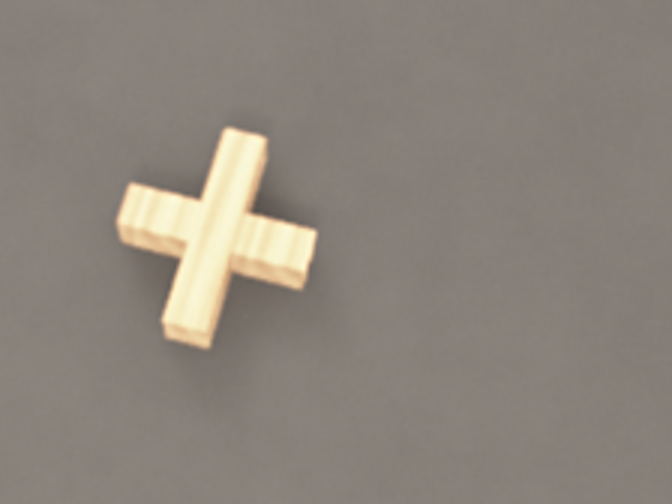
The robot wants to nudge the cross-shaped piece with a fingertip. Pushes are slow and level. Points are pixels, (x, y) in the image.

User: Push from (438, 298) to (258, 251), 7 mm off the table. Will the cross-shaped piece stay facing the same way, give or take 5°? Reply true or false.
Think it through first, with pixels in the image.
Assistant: In the image, it goes mostly left.
The center of mass is at (216, 237).
The push's line passes through the center of mass.
Pushing left, through the center of mass, slides it with almost no turn.
Answer: true
